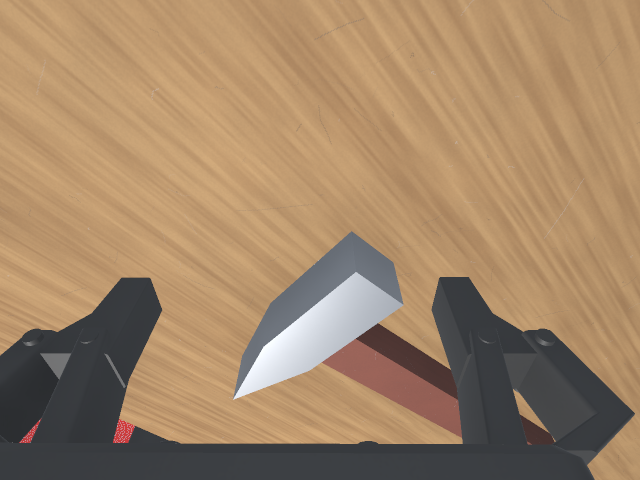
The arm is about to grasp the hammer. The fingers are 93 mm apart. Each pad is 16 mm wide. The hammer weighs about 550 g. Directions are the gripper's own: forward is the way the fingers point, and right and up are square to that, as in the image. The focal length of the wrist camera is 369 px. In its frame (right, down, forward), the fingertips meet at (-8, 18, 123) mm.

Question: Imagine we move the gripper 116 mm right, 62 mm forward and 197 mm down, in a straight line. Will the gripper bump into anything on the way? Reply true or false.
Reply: true

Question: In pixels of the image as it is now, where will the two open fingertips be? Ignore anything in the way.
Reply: (400, 419) and (519, 420)
